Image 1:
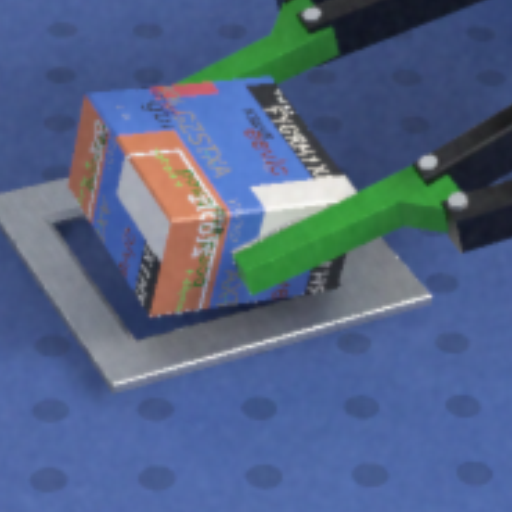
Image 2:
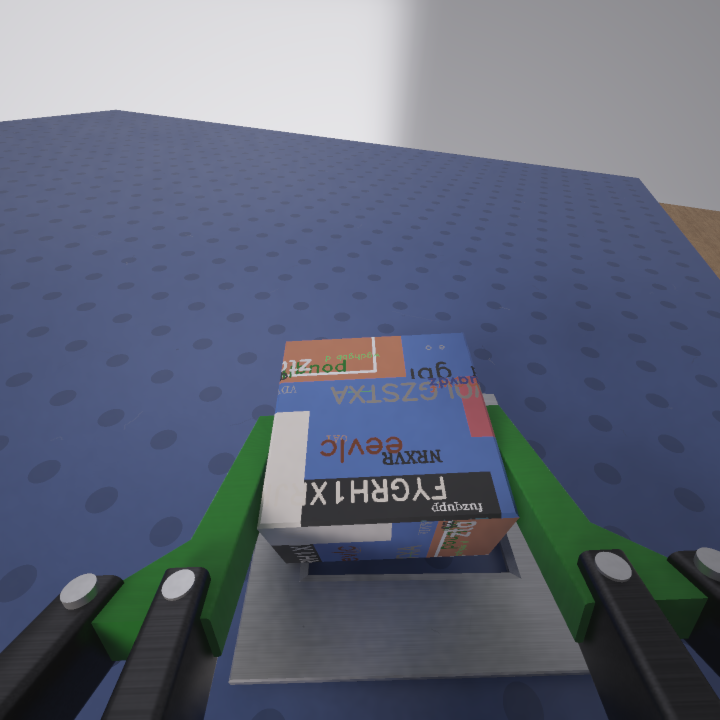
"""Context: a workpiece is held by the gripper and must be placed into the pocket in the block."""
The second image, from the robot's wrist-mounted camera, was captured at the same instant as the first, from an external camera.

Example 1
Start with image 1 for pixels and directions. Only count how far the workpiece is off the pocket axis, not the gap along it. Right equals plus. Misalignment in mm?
2.7 mm
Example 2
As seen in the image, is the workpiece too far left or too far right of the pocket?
Too far right
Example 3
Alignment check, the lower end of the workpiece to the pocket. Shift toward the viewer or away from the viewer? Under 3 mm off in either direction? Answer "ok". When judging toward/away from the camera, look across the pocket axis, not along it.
away
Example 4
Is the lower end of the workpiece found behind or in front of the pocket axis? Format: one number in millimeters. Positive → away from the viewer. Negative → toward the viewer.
-6.3
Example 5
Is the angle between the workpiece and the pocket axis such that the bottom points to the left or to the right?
left
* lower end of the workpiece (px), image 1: [201, 240]
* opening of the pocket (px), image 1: [190, 250]
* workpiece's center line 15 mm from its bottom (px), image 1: [212, 192]
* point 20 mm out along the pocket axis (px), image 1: [190, 185]
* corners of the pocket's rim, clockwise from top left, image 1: [51, 218], [240, 171], [331, 282], [135, 336]
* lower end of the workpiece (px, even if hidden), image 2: [380, 465]
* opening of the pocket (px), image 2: [400, 479]
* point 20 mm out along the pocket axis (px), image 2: [408, 440]
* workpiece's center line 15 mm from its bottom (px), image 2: [380, 440]
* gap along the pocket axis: 7.8 mm
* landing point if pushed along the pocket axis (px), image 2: [378, 479]
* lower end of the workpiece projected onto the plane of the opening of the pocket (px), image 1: [201, 264]
